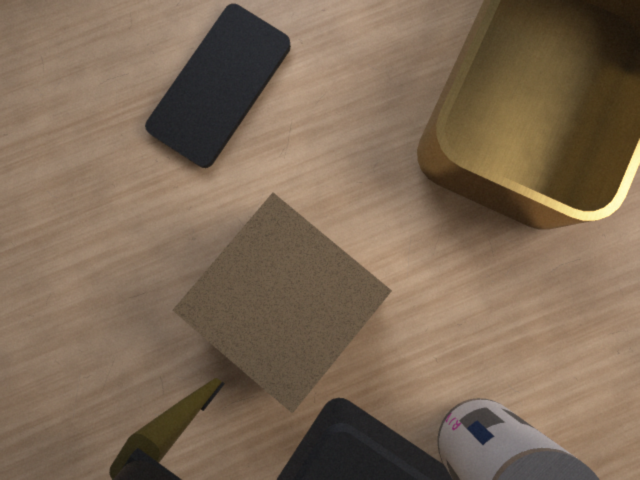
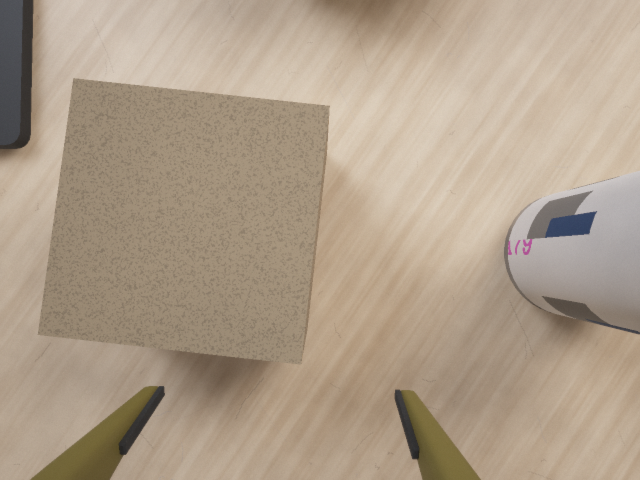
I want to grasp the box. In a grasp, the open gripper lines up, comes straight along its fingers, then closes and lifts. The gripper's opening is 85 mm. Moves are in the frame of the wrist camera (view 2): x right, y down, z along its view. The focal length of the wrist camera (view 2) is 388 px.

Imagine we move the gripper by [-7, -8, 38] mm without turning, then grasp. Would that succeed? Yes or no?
No

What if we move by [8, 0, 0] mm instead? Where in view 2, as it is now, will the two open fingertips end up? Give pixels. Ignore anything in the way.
[186, 390] and [415, 393]

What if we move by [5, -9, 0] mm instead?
[179, 366] and [408, 370]
